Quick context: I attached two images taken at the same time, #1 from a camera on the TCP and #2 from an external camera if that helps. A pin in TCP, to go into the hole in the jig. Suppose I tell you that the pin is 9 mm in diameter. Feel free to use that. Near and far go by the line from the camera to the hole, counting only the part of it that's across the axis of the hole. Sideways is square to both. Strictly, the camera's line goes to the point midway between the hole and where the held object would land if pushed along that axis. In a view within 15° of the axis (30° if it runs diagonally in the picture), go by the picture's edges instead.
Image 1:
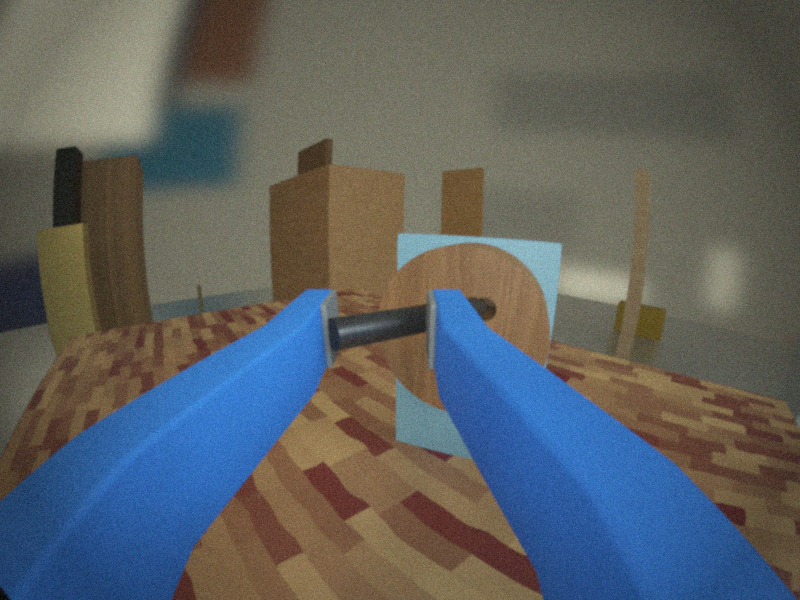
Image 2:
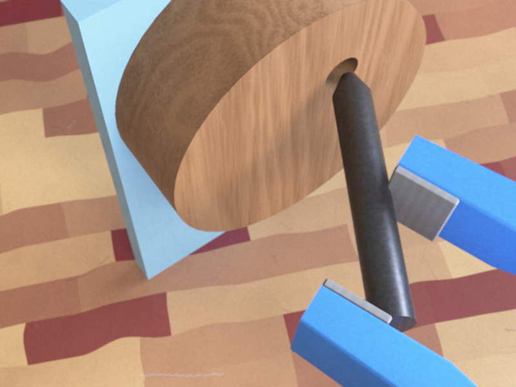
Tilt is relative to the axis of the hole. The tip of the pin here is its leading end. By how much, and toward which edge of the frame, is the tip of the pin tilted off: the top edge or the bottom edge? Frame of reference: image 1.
2° toward the bottom edge
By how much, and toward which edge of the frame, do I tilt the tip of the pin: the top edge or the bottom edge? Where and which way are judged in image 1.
2° toward the top edge
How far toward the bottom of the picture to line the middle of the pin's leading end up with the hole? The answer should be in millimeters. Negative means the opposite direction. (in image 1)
2
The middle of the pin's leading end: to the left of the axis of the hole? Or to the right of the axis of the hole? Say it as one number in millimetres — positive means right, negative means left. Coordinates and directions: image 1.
0
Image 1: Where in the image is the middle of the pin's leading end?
x=483, y=307
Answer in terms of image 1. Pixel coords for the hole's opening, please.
x=484, y=309
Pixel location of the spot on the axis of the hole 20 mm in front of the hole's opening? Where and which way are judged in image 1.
x=475, y=323
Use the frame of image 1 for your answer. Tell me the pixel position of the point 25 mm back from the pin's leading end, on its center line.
x=435, y=316
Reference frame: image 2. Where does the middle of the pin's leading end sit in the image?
x=348, y=77
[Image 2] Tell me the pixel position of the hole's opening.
x=341, y=73
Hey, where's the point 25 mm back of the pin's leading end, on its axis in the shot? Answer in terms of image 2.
x=364, y=168
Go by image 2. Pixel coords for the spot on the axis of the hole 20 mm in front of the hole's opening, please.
x=396, y=131
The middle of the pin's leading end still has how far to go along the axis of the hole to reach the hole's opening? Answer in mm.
3 mm
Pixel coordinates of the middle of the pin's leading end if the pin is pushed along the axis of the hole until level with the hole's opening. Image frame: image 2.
x=341, y=69
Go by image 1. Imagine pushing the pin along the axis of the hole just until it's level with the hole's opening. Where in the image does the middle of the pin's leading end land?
x=484, y=305
